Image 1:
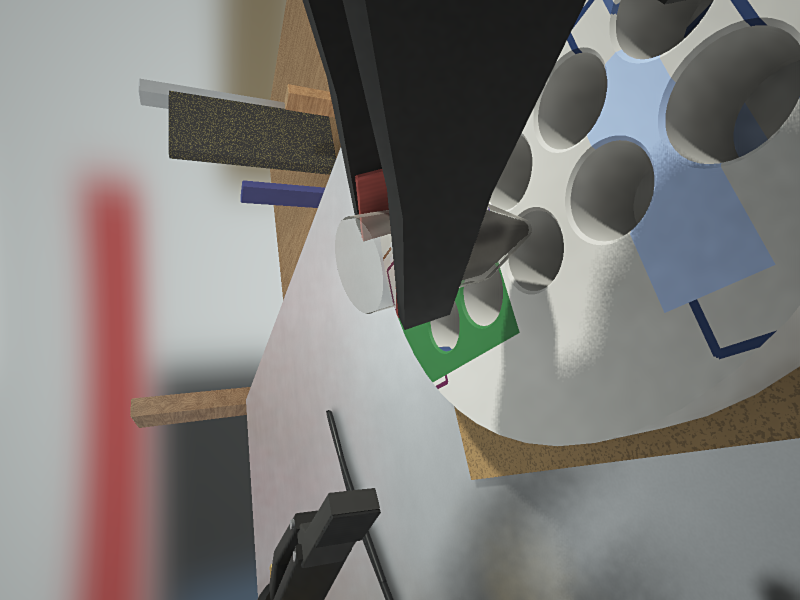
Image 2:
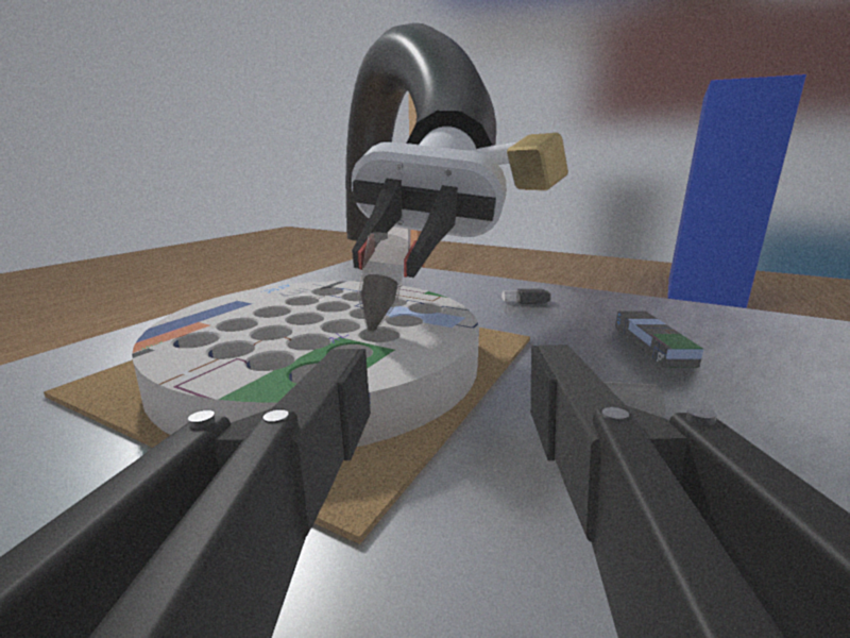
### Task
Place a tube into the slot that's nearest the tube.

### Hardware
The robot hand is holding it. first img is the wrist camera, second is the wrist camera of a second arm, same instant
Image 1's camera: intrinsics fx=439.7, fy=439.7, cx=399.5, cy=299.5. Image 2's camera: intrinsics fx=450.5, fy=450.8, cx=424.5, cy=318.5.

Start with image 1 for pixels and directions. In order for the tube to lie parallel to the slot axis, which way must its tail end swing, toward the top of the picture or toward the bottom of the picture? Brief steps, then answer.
Tip at [524, 228]
50 mm back along its center line: [384, 259]
If it were straight, that would be at [370, 219]
The difference has a component of 39.5 px toward the bottom of the picture
At about 4.01 px/mm, that's 39.5 / 4.01 = 9.9 mm
Its tail end leans asin(9.9 / 50) = 11° that way, so its tip points toward the top of the picture
Answer: Up

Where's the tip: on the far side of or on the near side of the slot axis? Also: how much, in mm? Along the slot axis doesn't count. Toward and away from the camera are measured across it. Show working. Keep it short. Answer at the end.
Image 1: tip at [524, 228], slot at [531, 251]
Image 2: tip at [371, 330], slot at [380, 334]
Let g be the gap along the axis, d the offset away from image 1's camera, and s the offset downward in image 1
s ≈ -6.6 mm
In image 1 it looks 2.5 mm out along the axis: 0.75 g + 0.66 d + 0.02 s = 2.5
In image 2 it looks 2.6 mm out along the axis: 0.93 g - 0.14 d - 0.33 s = 2.6
Solving: g = 0.9 mm, d = 3.0 mm
Answer: 3.0 mm to the far side

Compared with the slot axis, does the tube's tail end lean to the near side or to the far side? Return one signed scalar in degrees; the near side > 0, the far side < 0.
8
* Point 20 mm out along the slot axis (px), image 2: [379, 302]
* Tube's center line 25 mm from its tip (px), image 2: [378, 292]
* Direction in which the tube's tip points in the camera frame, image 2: [-0.23, 0.88, 0.42]
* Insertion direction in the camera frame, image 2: [-0.01, 0.94, 0.33]
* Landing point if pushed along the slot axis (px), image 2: [371, 331]
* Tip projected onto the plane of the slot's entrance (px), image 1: [526, 228]

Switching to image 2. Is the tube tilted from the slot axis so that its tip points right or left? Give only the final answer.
Left

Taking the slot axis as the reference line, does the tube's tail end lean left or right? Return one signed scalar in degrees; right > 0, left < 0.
12

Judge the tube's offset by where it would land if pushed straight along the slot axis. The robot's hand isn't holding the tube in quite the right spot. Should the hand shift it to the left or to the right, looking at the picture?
It should shift it to the right.
